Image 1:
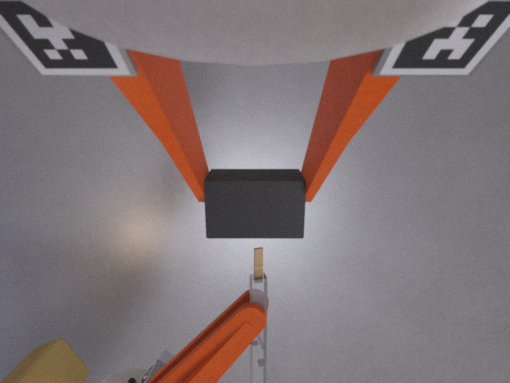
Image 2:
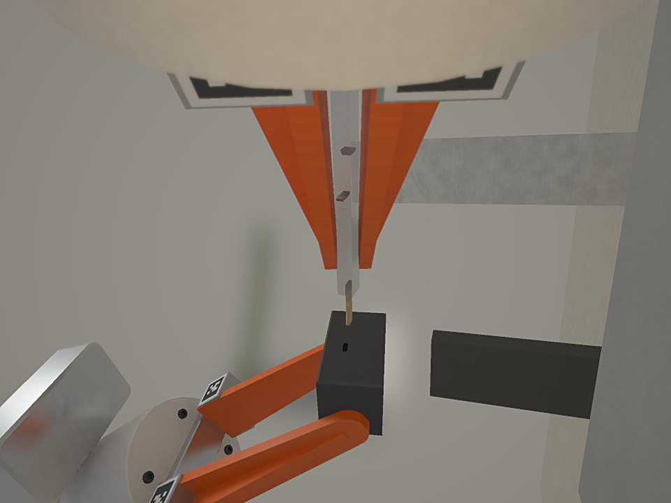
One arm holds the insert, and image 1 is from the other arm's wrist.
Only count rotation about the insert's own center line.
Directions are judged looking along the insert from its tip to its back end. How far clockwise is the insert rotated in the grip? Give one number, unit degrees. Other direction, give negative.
-21.0
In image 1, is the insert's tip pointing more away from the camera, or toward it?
toward
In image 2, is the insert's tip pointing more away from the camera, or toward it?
away
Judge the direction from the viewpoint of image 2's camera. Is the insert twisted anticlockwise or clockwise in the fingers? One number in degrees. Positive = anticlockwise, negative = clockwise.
-21.0
